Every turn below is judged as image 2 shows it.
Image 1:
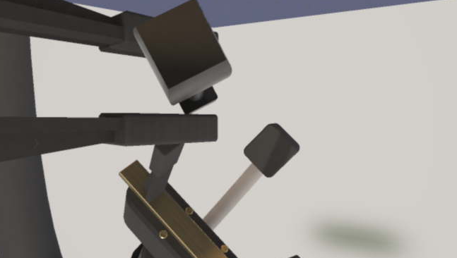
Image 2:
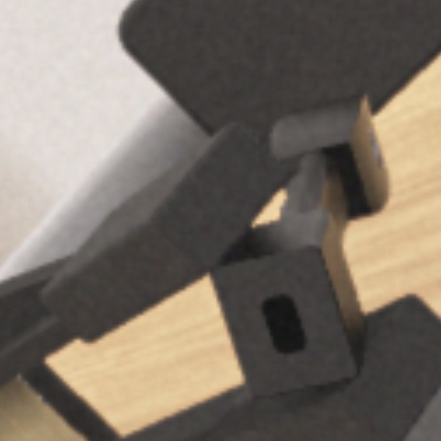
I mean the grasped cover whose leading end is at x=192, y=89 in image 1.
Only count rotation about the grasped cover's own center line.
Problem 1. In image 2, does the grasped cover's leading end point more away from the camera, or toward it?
Toward
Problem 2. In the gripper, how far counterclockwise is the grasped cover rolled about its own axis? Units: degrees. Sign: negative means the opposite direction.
-28
